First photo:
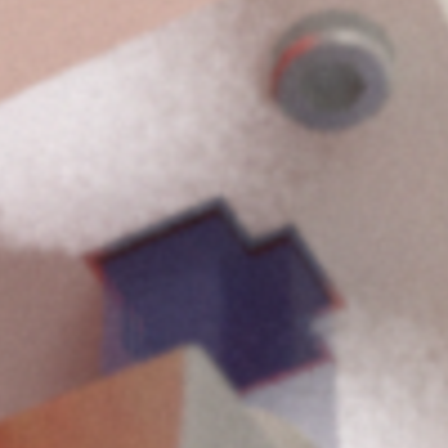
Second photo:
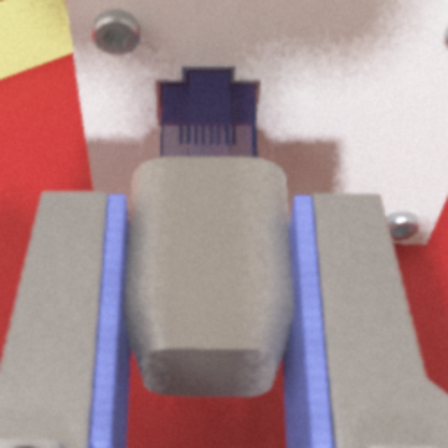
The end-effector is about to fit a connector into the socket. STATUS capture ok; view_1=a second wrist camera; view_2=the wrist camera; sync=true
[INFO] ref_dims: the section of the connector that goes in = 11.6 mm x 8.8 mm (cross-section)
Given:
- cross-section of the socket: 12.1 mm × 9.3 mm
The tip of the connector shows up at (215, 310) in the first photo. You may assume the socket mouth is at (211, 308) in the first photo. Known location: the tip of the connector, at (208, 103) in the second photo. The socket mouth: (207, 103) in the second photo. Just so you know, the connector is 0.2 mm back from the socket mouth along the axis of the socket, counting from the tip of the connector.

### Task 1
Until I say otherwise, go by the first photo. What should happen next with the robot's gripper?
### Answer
It's lined up and straight, so guide it straight in.
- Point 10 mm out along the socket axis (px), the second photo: (207, 162)
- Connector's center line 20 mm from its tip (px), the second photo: (208, 228)
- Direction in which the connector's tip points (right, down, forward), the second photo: [0.03, -0.86, 0.52]
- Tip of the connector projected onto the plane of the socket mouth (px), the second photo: (208, 102)
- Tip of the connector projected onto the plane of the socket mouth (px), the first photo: (215, 308)
